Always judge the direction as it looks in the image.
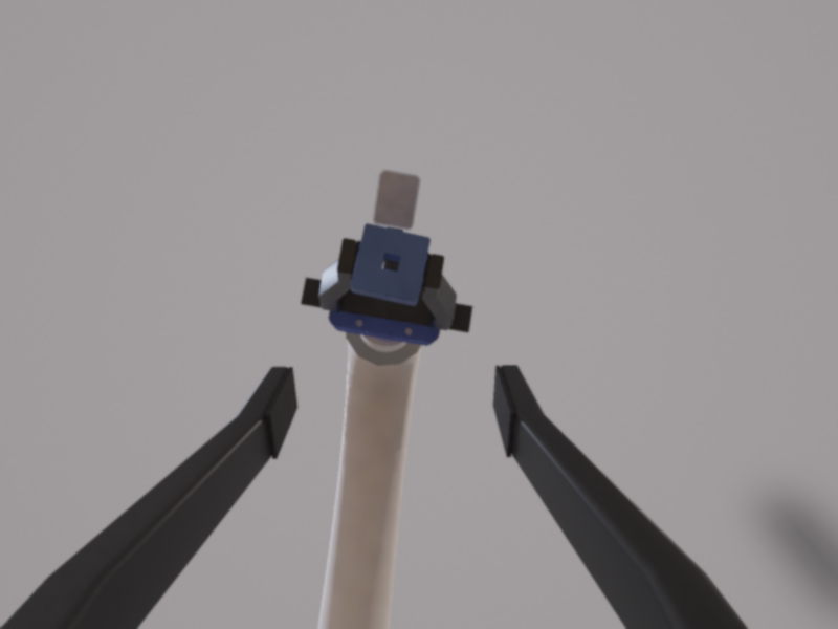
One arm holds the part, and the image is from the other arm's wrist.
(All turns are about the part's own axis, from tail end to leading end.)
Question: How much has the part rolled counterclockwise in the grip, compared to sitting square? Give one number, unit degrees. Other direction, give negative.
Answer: -3
